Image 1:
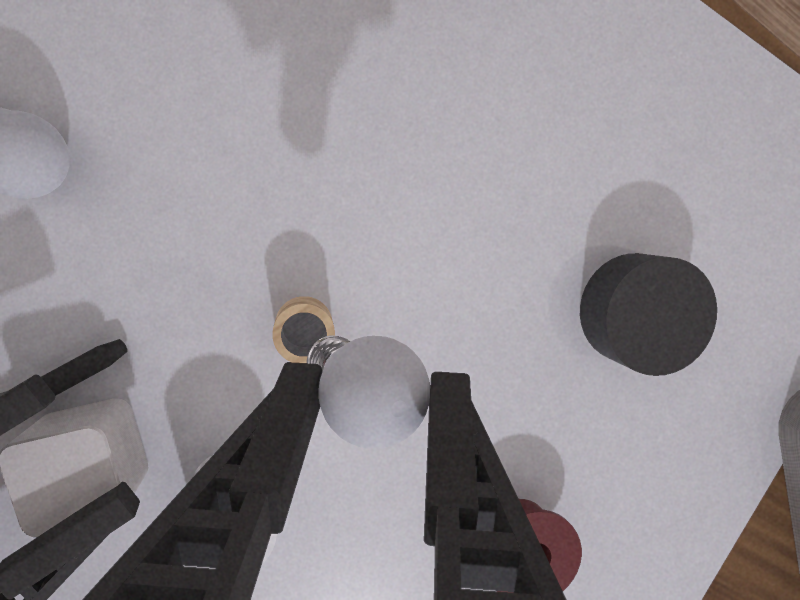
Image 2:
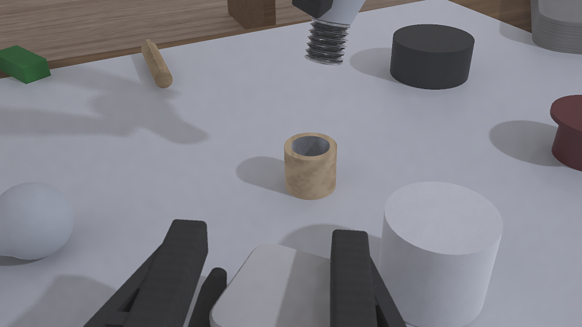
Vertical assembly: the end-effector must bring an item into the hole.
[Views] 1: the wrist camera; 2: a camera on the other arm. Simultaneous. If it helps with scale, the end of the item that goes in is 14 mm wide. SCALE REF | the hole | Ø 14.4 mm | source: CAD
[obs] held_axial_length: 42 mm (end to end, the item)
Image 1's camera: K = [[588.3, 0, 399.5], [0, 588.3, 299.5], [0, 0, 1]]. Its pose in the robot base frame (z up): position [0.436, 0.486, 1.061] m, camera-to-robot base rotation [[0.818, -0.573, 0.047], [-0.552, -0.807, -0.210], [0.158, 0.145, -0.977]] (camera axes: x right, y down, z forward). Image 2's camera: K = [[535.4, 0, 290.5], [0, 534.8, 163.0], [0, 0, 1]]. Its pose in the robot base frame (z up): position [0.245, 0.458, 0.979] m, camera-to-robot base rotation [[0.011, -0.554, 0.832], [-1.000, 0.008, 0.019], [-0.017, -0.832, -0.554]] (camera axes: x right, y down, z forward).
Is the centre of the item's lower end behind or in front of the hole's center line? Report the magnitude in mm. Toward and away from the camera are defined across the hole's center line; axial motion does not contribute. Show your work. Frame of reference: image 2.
Leading end at [323, 61], hole at [310, 145]
Gap along the axis ≈ 31.0 mm
Pushed straight in, it lands at [322, 138]
Its miss has a component of 7.9 px away from the viewer
Scale that way ≈ 1.39 px/mm
Offset = 7.9 / 1.39 = 5.7 mm
Final answer: 5.7 mm behind

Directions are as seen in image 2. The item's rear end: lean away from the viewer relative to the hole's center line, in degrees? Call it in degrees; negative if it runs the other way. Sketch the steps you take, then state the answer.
If it were straight, the item would be seen about 67° from end-on
It's seen about 81° from end-on
Its rear end leans 81 - 67 = 14° away from the viewer, so its leading end points toward the viewer
Final answer: 14

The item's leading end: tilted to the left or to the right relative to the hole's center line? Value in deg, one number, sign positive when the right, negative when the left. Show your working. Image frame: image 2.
Leading end at [323, 61]
10 mm back along its center line: [328, 32]
If it were straight, that would be at [323, 33]
The difference has a component of 5.1 px to the right
At about 2.96 px/mm, that's 5.1 / 2.96 = 1.7 mm
Its rear end leans asin(1.7 / 10) = 10° that way, so its leading end points to the left
Final answer: -10
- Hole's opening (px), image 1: [304, 334]
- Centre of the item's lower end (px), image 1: [330, 359]
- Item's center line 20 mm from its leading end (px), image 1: [358, 379]
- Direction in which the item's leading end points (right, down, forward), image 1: [-0.44, -0.15, 0.89]
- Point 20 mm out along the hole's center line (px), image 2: [310, 97]
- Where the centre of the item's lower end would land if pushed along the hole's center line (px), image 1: [326, 335]
